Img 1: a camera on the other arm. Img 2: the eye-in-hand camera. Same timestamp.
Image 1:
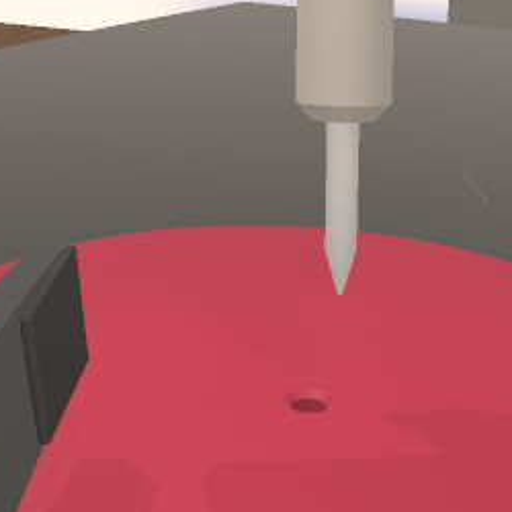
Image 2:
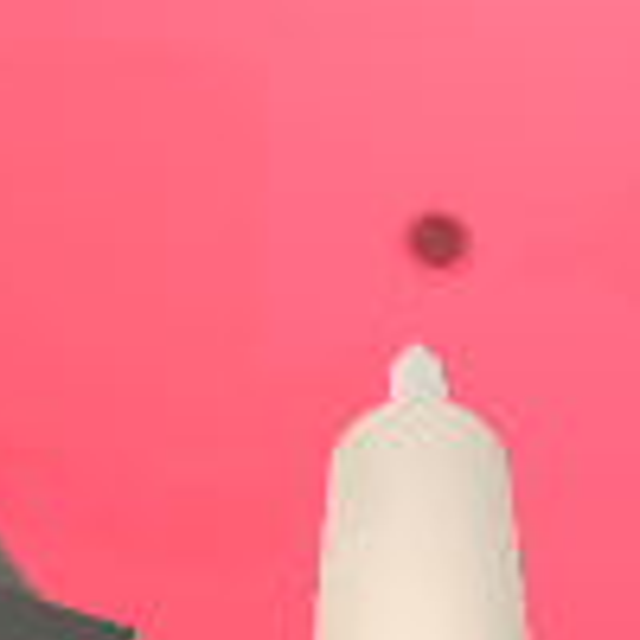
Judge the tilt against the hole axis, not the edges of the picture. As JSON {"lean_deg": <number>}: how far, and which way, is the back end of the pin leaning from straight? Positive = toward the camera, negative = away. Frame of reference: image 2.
{"lean_deg": 3}

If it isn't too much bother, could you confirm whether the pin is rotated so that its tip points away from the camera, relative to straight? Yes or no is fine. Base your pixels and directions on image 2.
Yes

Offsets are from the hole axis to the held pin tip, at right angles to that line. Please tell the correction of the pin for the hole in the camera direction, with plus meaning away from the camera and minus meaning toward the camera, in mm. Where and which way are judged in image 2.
-3 mm

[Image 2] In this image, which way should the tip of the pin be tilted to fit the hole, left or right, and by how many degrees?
Right, 7 degrees

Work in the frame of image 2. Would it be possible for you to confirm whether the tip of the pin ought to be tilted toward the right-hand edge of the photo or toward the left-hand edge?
It ought to be tilted toward the right-hand edge.

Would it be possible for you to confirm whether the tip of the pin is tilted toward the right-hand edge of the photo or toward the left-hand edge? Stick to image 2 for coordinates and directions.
It is tilted toward the left-hand edge.

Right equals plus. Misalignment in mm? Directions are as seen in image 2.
1 mm

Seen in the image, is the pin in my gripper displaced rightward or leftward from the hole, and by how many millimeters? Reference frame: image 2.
Rightward, 1 mm
